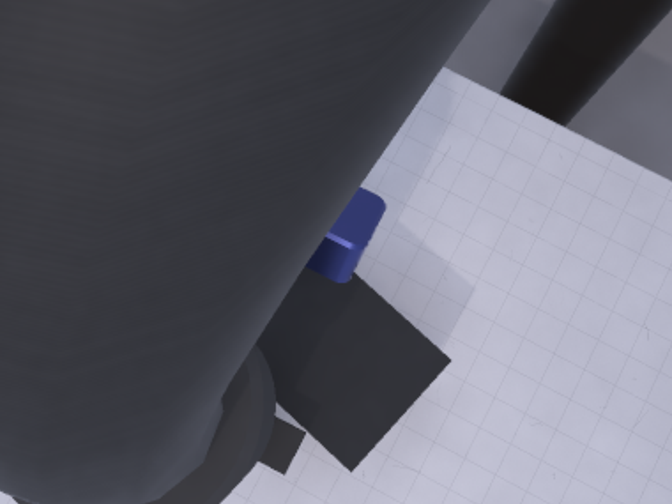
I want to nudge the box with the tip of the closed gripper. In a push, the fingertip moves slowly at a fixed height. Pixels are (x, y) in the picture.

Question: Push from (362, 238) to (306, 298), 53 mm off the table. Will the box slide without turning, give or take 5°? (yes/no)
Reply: no
